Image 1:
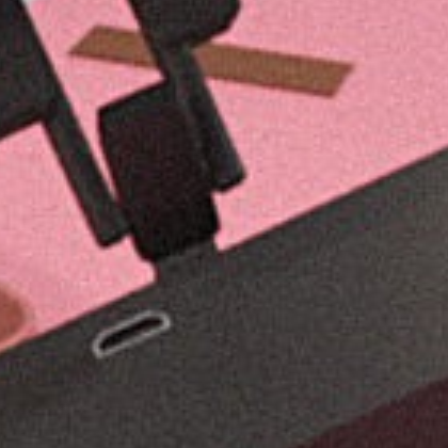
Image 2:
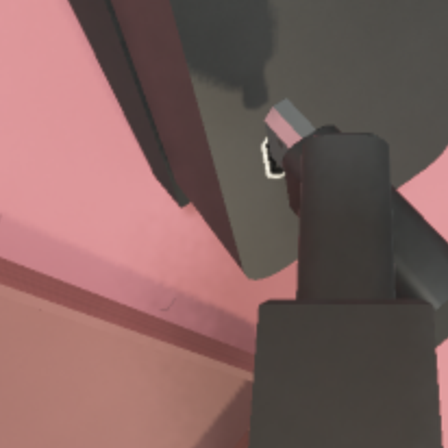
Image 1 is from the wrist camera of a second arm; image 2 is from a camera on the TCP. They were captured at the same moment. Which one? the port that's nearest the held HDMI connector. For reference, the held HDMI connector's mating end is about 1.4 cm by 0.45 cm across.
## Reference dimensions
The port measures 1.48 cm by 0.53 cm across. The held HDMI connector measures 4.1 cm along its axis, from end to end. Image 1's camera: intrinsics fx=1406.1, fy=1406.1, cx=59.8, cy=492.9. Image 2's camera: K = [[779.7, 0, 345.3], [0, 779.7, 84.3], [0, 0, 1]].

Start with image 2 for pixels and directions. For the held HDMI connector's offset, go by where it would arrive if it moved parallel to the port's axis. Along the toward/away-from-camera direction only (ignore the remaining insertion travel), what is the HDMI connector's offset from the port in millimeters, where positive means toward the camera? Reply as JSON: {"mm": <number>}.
{"mm": 15.8}
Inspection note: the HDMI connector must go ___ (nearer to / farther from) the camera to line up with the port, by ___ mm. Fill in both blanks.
Farther from, 15.8 mm
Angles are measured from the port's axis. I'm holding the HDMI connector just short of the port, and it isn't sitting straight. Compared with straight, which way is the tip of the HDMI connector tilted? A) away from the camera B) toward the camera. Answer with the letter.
A
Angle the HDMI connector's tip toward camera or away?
toward
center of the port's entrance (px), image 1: (129, 332)
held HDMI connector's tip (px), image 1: (187, 273)
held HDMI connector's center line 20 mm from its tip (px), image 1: (164, 194)
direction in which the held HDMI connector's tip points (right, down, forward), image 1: [0.29, 0.66, 0.69]
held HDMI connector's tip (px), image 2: (278, 130)
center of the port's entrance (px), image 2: (279, 152)
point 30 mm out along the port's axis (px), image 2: (383, 271)
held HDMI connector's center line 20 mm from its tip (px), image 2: (353, 214)
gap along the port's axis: 5.7 mm
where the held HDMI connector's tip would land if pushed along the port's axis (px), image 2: (258, 108)
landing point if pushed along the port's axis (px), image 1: (194, 293)
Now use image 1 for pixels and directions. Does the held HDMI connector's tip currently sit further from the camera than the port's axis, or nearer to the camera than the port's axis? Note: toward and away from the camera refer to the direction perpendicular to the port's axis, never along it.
further
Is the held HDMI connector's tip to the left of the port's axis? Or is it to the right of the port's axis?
right
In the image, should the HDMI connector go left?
Yes
